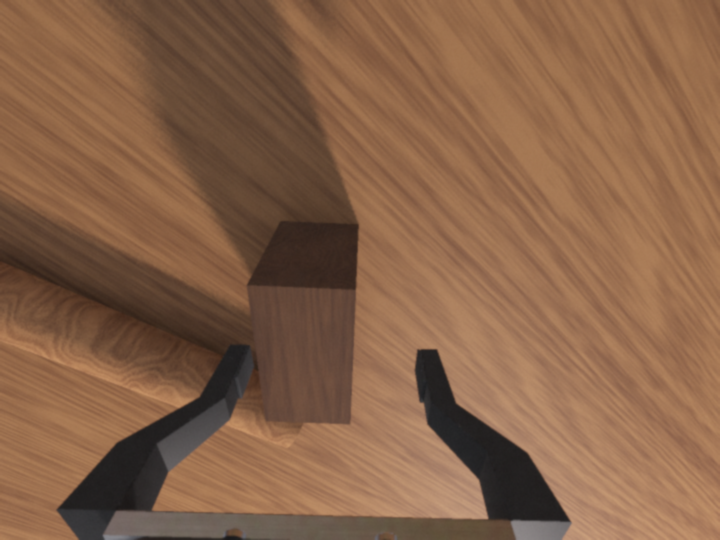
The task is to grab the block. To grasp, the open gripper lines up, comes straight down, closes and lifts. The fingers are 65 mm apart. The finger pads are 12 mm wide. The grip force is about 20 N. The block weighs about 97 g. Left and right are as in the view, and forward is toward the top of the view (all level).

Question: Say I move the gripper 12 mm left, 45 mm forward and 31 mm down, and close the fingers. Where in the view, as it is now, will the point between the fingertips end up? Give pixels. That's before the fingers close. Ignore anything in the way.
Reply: (305, 221)

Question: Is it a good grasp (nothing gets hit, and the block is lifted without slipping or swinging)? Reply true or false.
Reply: false
